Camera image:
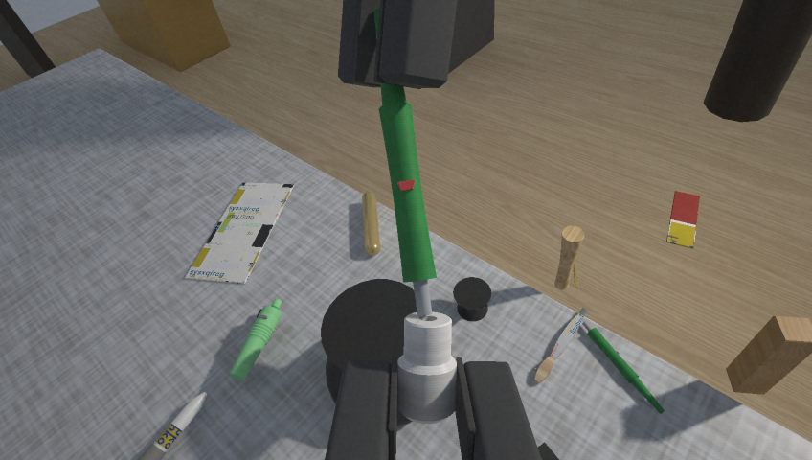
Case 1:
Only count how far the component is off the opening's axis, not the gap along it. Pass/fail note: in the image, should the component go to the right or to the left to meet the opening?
To the right
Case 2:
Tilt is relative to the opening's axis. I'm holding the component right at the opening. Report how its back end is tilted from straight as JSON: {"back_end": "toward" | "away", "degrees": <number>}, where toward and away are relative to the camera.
{"back_end": "away", "degrees": 10.9}
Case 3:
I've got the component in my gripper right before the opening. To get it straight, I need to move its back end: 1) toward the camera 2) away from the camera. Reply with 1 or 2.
1
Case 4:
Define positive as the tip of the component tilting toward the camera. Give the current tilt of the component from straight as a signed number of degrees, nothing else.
10.9
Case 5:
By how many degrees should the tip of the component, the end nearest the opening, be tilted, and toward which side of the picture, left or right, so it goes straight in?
9.4° to the left
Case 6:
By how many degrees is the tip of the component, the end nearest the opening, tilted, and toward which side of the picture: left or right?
9.4° to the right
